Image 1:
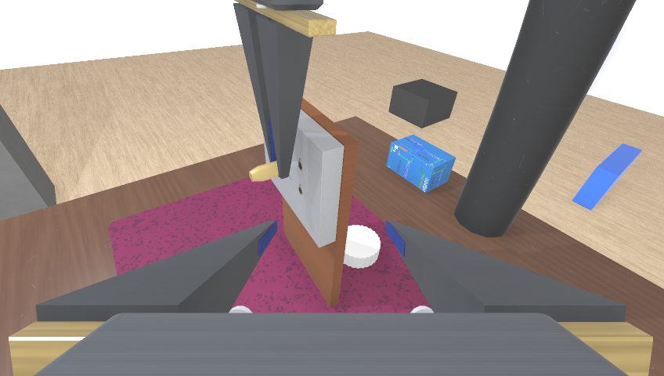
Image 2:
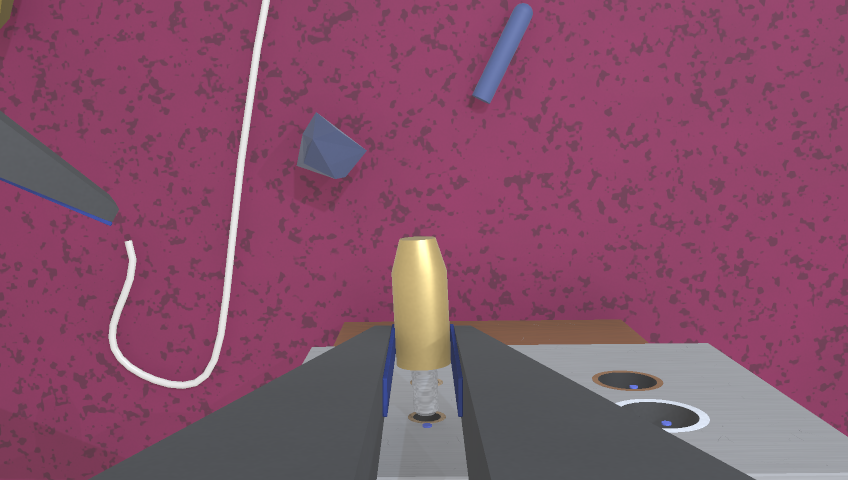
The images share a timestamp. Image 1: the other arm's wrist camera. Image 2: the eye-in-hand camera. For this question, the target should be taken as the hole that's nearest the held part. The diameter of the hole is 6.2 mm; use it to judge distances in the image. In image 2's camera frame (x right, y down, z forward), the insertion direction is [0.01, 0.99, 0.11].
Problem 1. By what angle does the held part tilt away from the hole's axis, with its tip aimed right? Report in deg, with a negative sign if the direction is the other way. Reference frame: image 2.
2
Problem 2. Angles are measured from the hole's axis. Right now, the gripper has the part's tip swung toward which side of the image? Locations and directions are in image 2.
Right
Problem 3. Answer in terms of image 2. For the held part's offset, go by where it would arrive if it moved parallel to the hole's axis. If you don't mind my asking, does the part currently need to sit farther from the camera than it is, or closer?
farther
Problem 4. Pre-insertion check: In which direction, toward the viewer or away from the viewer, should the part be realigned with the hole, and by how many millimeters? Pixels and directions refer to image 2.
Away from the viewer, 3.5 mm
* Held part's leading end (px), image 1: [297, 162]
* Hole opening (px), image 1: [300, 165]
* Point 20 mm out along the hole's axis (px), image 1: [276, 172]
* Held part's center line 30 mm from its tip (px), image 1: [261, 173]
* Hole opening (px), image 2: [427, 416]
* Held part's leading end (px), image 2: [426, 412]
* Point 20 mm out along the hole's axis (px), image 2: [426, 327]
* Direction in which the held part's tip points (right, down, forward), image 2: [0.05, 0.99, 0.11]
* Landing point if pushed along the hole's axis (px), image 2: [426, 422]
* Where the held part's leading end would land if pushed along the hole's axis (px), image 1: [300, 161]
